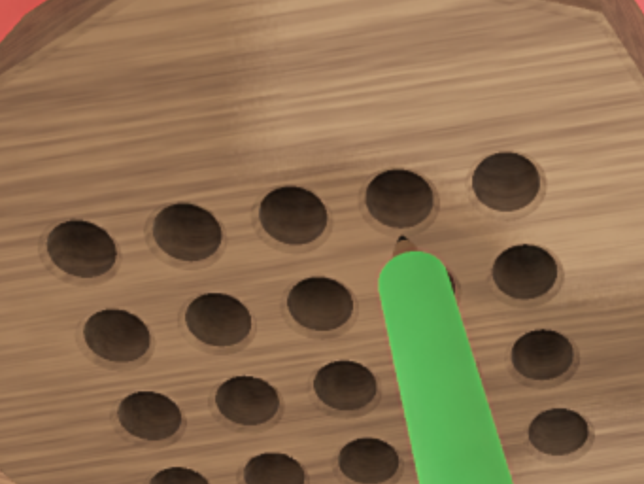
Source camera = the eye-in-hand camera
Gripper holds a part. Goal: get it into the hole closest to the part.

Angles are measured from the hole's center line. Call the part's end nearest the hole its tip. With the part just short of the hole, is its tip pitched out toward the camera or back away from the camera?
Back away from the camera
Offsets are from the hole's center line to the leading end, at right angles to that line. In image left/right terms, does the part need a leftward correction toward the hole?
Yes
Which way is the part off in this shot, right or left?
It's off to the right.
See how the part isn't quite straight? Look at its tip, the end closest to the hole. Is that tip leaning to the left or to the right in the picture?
Left
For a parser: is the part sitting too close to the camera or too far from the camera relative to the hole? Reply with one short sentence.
It is too far from the camera.
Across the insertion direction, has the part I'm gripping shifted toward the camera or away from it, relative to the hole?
It has shifted away from the camera.
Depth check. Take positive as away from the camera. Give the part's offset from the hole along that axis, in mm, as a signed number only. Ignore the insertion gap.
+5.0
